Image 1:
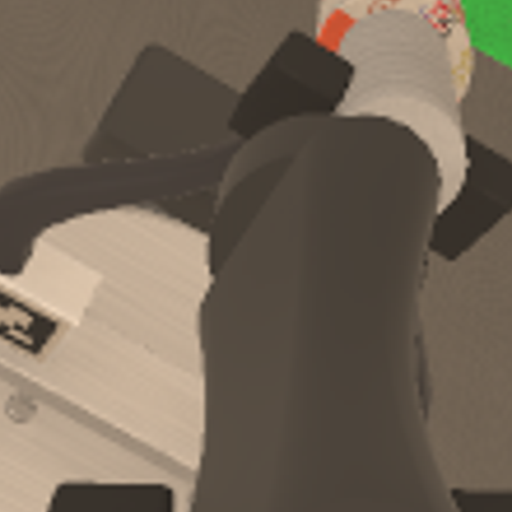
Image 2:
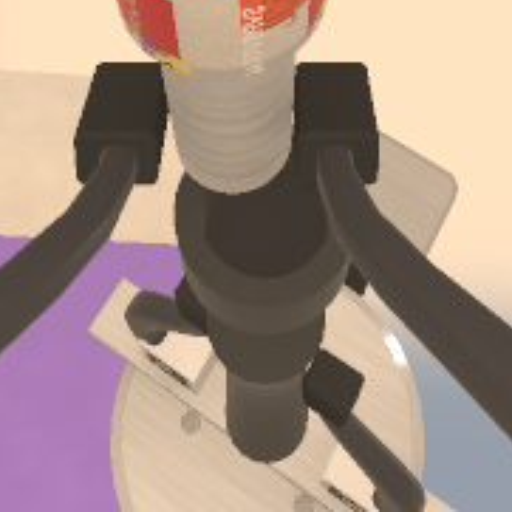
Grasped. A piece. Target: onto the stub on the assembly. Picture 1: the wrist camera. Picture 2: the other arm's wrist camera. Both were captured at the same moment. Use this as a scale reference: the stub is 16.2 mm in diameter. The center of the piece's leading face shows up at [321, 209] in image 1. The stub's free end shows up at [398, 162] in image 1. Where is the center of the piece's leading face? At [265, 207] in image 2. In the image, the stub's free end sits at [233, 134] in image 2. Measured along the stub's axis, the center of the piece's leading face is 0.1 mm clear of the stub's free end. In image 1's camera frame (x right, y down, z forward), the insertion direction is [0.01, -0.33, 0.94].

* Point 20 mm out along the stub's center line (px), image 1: [401, 228]
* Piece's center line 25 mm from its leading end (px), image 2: [266, 264]
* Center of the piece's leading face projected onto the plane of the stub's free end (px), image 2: [265, 207]
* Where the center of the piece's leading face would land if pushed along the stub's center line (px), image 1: [321, 209]

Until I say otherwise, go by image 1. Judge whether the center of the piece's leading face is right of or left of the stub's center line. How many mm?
9 mm left

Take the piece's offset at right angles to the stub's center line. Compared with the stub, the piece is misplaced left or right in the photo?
Left

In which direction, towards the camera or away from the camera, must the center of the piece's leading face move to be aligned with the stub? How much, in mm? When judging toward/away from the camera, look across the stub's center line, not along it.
6 mm towards

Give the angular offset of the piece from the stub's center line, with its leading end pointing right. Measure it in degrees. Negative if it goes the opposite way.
0
